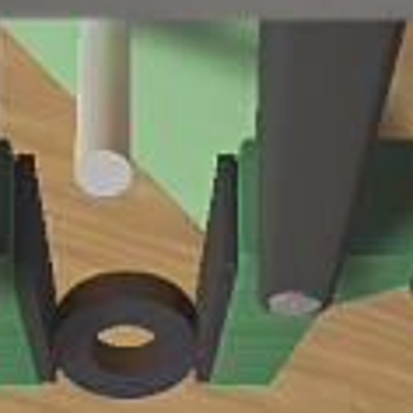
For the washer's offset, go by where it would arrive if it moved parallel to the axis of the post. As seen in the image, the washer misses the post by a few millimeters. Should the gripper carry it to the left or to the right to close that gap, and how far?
To the left, 3.1 mm
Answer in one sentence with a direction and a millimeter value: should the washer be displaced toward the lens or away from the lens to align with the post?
It should be displaced 7.6 mm away from the lens.
